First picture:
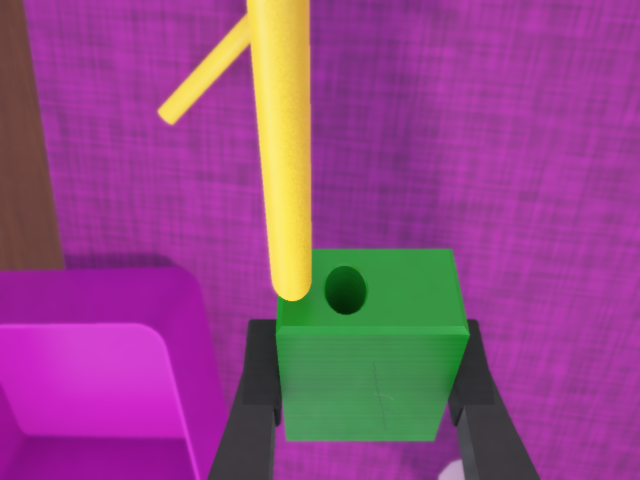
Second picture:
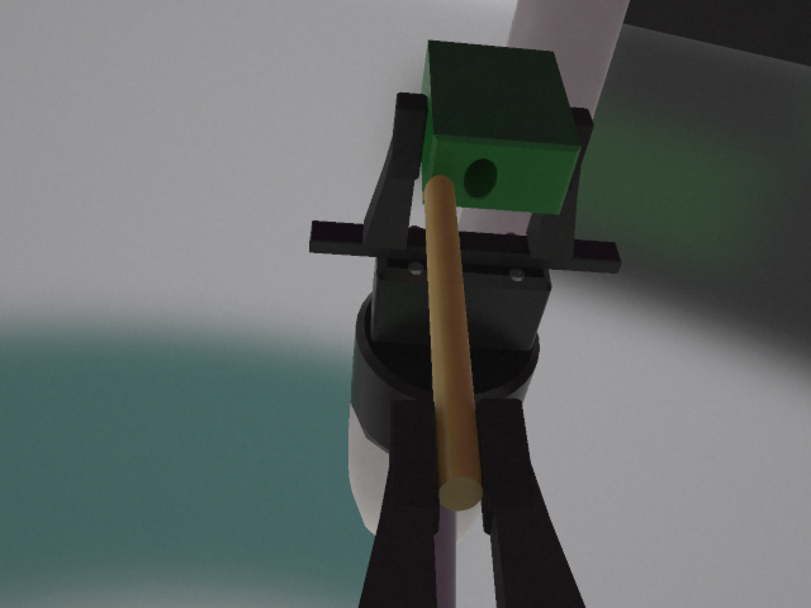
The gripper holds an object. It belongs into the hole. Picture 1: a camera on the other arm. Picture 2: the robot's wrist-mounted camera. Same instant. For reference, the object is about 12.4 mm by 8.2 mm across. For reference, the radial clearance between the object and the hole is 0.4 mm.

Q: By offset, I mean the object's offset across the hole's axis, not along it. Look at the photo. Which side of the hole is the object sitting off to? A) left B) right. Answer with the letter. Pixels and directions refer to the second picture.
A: A

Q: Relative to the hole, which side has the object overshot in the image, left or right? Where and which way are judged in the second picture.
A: Left

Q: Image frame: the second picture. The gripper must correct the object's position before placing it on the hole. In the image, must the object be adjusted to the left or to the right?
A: To the right

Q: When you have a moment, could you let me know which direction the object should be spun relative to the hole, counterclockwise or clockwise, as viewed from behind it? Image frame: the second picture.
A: Clockwise

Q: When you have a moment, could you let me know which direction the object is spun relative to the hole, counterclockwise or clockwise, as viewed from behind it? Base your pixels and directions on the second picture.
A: Counterclockwise
